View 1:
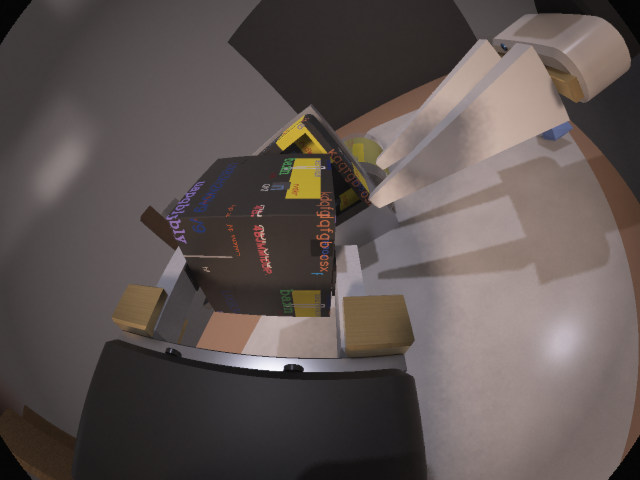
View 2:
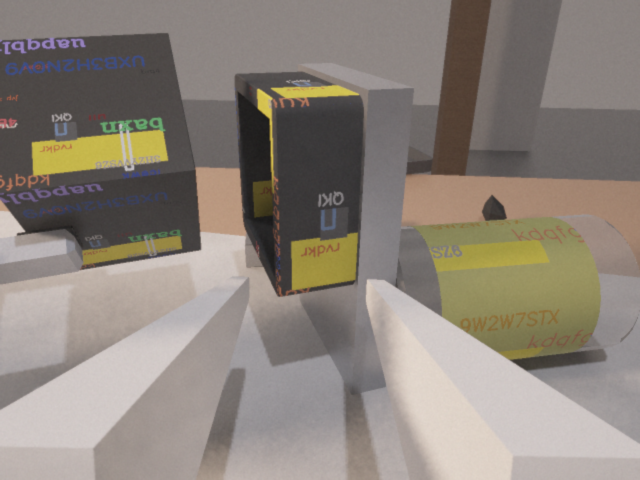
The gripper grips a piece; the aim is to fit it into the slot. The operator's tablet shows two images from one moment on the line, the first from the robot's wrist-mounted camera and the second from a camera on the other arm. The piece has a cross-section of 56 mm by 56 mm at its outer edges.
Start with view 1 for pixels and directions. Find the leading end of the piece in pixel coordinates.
(276, 203)

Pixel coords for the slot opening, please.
(299, 194)

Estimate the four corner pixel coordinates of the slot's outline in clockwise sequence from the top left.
(239, 189), (305, 132), (362, 201), (296, 242)

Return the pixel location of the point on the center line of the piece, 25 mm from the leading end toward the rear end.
(268, 232)

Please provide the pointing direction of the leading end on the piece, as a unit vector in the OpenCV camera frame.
[0.00, -0.65, 0.76]

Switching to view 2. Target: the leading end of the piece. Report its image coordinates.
(186, 149)

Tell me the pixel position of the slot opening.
(254, 178)

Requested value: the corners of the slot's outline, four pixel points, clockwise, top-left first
(237, 90), (270, 118), (275, 278), (244, 218)

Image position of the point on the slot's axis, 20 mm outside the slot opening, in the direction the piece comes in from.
(202, 183)

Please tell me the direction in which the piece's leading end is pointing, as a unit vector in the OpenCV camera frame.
[0.95, -0.16, 0.27]

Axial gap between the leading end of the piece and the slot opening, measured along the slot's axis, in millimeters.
24 mm

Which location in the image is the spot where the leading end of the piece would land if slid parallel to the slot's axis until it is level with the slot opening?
(251, 145)

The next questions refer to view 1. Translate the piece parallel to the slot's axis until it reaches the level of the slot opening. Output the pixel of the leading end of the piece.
(283, 183)

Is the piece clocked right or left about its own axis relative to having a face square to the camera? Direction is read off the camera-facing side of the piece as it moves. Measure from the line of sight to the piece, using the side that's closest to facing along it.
Left

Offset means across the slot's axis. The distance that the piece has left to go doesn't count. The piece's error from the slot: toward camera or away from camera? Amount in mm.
Toward camera, 4 mm.

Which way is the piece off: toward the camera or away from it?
Toward the camera, 4 mm.

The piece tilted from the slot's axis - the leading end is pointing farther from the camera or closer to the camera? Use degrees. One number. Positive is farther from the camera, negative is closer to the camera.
-1
